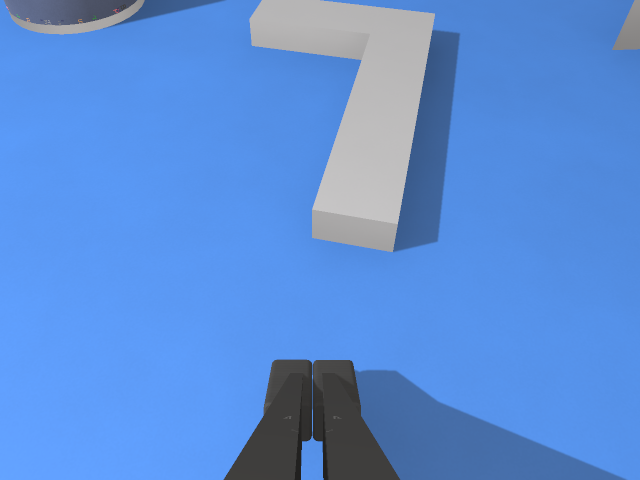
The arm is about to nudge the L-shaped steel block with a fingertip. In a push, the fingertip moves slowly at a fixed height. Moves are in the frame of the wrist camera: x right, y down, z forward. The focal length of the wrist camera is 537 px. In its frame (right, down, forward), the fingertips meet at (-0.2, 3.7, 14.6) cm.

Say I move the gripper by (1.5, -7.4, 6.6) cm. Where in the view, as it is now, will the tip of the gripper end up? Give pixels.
(352, 146)

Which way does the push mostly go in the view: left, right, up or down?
up

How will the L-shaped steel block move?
It slides along with almost no turn.
